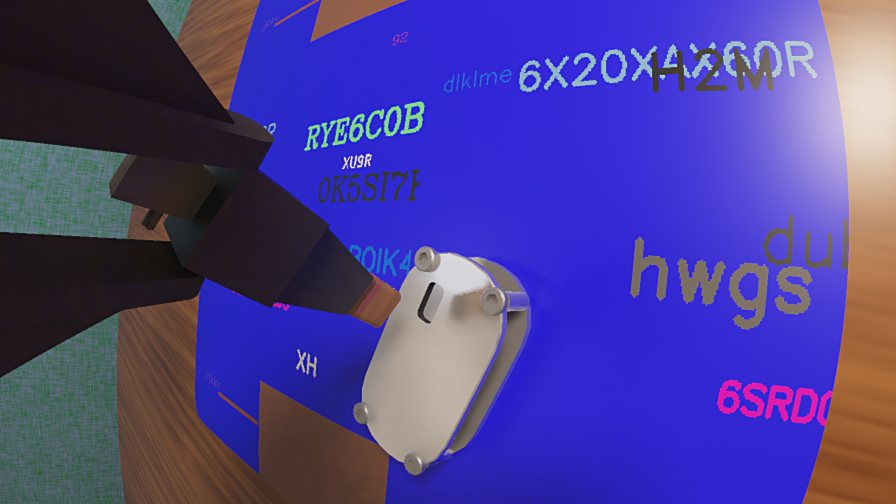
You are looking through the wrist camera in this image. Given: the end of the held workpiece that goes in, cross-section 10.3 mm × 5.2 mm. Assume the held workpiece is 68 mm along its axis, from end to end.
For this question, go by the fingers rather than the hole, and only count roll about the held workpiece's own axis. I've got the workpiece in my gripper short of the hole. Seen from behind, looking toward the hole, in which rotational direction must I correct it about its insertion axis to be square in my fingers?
Clockwise
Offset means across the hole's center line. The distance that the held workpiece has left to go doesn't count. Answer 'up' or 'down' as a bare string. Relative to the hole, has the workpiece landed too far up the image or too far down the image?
down
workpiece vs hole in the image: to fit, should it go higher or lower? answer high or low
high
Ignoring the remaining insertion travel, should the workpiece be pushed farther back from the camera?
No.
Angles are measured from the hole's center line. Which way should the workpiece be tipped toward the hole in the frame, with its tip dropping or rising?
rising
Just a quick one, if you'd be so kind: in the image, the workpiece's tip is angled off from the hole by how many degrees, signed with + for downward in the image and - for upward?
+17°
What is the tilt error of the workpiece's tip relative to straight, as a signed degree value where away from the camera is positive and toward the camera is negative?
+10°
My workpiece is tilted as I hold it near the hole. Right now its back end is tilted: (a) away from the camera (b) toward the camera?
b
